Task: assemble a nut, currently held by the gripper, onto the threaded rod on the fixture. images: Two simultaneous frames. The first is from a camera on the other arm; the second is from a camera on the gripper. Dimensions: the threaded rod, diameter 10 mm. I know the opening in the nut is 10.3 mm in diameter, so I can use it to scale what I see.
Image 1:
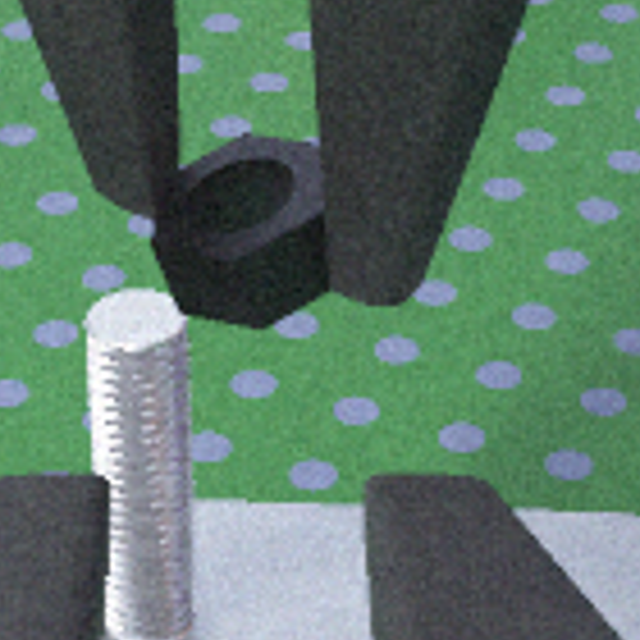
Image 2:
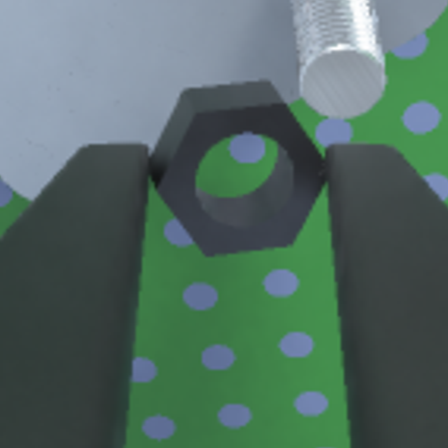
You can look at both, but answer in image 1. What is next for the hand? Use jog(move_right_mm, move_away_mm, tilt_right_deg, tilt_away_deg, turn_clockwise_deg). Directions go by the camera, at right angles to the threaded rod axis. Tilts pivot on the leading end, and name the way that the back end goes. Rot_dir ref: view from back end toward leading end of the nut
jog(-12.2, 4.6, 16, 4, 0)
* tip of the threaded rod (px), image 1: [136, 316]
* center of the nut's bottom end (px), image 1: [267, 266]
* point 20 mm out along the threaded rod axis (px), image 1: [129, 135]
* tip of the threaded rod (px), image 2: [342, 84]
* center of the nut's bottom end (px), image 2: [230, 153]
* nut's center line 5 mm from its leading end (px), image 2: [238, 169]
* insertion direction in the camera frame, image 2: [0.00, -0.52, 0.85]
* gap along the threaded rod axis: 9 mm
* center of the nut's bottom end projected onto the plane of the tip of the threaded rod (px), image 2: [230, 111]
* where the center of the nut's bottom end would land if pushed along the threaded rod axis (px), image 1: [267, 342]

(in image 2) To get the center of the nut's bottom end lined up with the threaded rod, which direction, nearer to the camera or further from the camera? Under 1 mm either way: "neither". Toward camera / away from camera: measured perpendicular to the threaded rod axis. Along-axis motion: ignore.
nearer

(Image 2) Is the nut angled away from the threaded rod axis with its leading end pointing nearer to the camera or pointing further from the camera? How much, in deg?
further, 13 degrees

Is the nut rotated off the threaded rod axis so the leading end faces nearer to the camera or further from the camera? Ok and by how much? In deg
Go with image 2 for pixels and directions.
further, 13 degrees
